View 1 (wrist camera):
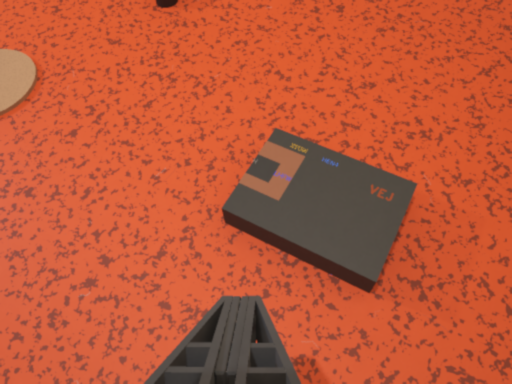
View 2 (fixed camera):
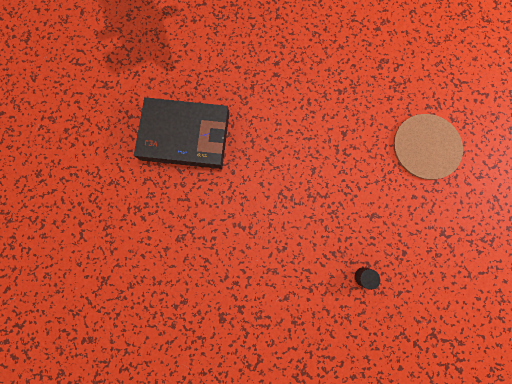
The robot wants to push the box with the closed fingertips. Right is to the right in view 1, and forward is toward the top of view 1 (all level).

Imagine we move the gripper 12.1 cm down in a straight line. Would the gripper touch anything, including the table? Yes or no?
No
